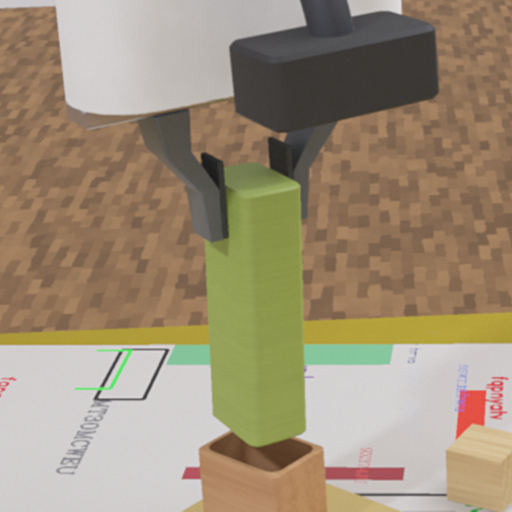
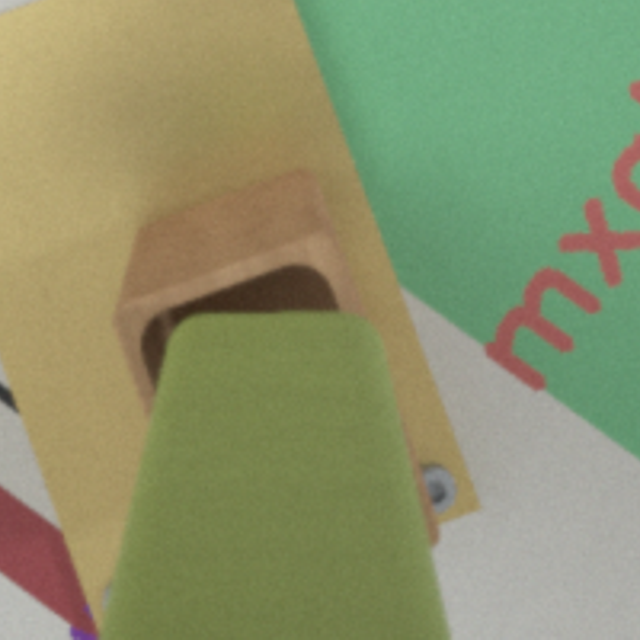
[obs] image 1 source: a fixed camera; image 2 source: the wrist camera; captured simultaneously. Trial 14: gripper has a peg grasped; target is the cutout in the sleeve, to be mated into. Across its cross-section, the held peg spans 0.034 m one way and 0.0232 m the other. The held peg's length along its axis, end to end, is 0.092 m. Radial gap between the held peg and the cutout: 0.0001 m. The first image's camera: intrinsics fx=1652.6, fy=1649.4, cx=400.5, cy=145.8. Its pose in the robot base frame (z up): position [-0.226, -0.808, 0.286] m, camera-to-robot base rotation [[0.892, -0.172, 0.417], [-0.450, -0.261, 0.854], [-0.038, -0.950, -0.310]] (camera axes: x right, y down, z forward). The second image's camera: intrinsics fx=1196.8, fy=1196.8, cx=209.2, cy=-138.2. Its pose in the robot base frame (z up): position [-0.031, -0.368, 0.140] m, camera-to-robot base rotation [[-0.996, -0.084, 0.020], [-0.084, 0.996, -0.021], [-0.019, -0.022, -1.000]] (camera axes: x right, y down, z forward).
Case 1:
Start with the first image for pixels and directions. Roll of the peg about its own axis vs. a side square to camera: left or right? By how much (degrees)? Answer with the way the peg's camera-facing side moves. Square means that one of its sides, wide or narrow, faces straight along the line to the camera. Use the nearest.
Right, 28 deg
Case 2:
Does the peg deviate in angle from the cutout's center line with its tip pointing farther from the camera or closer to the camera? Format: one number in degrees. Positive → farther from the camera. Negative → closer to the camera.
-1
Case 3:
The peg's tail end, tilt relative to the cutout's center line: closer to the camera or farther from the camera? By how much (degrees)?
Farther, 1 deg
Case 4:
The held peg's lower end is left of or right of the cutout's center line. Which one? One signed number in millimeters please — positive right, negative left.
0
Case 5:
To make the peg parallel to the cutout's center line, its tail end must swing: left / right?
Left
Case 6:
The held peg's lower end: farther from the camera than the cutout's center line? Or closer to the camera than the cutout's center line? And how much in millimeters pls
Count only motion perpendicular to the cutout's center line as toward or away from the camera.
0 mm
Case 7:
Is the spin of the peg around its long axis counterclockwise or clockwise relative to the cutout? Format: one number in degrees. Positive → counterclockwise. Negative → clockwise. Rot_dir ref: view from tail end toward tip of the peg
-19
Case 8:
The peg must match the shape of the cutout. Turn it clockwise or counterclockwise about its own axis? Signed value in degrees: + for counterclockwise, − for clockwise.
+19
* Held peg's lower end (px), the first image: (259, 423)
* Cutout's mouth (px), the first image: (260, 447)
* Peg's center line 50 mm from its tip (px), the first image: (254, 293)
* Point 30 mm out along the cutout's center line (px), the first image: (255, 372)
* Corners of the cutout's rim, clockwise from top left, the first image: (203, 447), (248, 422), (318, 447), (274, 474)
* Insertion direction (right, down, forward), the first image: [0.04, 0.95, 0.31]
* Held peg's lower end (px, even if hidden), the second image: (279, 470)
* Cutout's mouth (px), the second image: (275, 428)
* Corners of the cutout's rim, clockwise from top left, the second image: (129, 322), (319, 252), (423, 535), (232, 605)
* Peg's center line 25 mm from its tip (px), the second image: (279, 611)
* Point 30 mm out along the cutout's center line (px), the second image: (288, 578)
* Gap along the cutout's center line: 10 mm
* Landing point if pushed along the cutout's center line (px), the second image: (275, 429)
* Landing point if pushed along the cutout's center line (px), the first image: (260, 447)
